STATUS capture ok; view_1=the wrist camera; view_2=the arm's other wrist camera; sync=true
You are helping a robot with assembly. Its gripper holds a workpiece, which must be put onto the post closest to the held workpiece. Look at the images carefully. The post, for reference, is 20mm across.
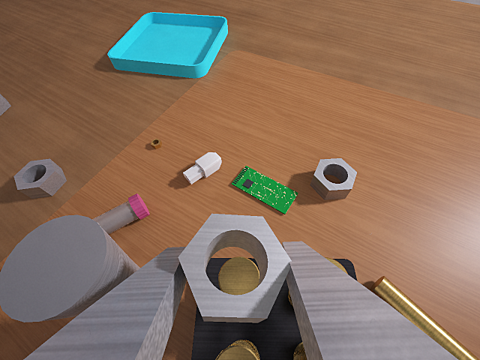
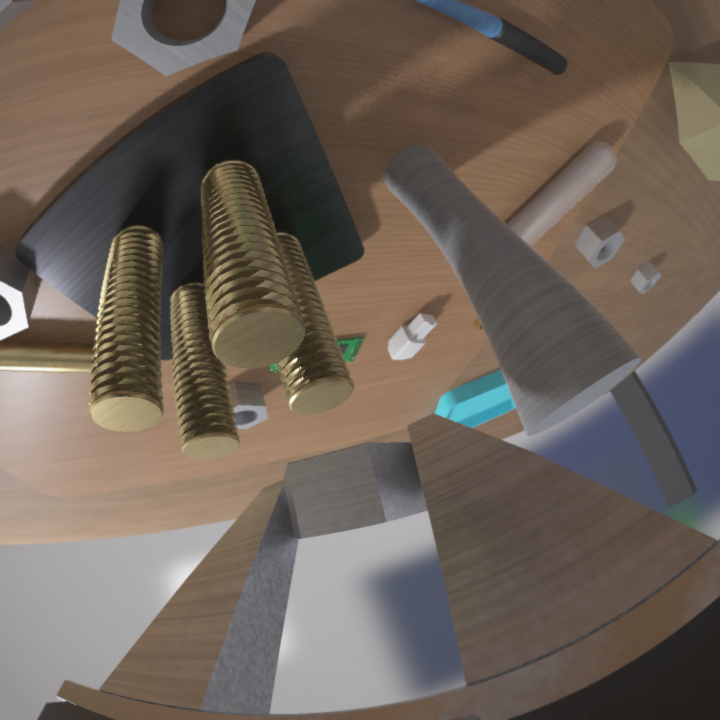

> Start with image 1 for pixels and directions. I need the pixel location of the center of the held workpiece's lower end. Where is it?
[232, 273]

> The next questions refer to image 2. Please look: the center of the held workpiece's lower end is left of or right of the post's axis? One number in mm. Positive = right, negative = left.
0.9

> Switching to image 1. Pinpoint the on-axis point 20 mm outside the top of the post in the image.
[236, 267]

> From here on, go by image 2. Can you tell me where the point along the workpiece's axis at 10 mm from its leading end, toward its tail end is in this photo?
[356, 499]

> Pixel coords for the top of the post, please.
[322, 398]

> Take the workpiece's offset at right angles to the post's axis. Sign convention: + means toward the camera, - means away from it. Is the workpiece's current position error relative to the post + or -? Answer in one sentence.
The error is +.

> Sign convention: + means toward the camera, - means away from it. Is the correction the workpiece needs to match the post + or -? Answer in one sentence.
The correction is -.

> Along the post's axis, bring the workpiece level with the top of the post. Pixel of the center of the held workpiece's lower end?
[324, 394]

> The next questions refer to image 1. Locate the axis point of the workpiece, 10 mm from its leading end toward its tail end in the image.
[234, 265]

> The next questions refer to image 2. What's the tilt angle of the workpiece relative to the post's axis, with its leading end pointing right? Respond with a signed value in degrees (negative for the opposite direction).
7.1

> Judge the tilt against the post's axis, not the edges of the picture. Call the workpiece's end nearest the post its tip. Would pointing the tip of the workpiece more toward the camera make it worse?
Yes

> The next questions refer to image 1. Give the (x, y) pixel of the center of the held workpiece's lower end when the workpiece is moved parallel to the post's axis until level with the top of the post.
[235, 282]

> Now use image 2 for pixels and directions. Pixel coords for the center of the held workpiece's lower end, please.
[347, 461]

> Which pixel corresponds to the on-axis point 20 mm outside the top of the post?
[345, 464]

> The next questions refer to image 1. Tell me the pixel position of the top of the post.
[239, 277]

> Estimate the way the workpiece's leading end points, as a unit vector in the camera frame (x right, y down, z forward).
[-0.09, 0.57, 0.82]
